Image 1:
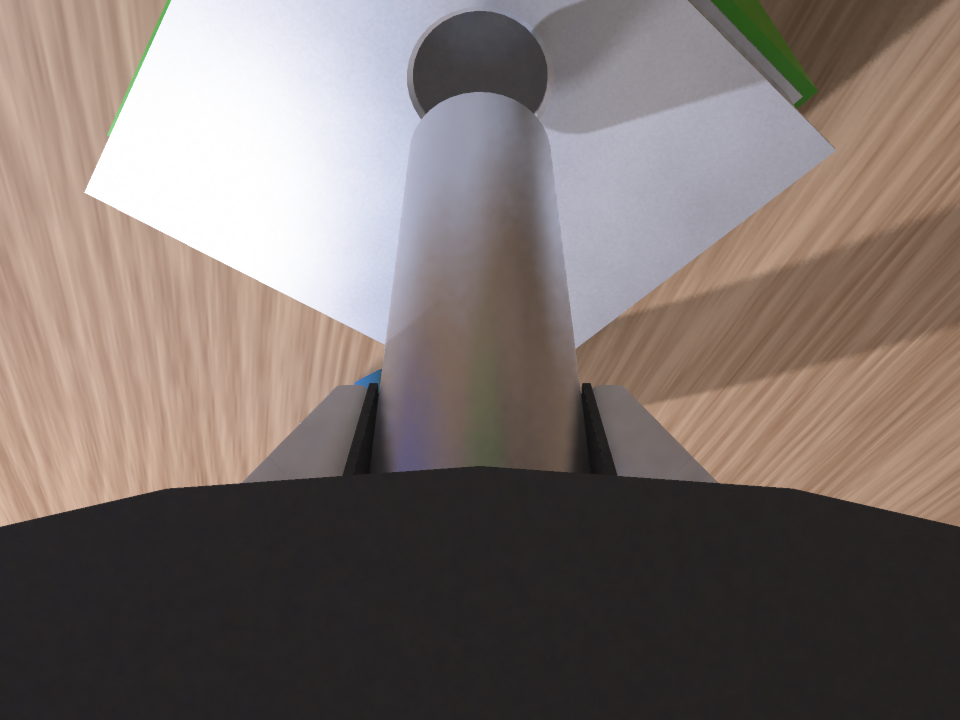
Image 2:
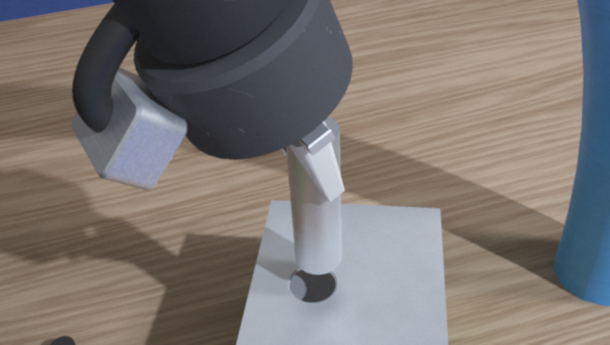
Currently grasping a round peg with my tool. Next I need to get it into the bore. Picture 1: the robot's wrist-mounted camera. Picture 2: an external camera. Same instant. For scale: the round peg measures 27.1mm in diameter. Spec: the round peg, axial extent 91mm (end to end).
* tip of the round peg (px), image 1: (479, 159)
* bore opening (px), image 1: (480, 82)
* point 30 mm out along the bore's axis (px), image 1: (480, 164)
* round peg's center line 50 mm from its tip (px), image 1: (479, 351)
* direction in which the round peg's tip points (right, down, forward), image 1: [0.00, -0.74, 0.67]
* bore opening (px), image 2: (312, 283)
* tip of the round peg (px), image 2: (318, 256)
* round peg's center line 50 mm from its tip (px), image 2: (315, 192)
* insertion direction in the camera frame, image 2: [0.05, 0.77, 0.64]
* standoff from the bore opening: 20.4 mm
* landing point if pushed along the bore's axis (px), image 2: (319, 279)
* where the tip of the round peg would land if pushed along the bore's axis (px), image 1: (479, 106)
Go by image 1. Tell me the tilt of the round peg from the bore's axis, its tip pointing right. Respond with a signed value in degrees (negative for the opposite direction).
0
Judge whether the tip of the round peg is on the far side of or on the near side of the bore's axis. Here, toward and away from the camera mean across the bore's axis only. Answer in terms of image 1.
far side
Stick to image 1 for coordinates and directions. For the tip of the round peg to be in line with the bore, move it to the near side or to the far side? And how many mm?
near side, 5.1 mm
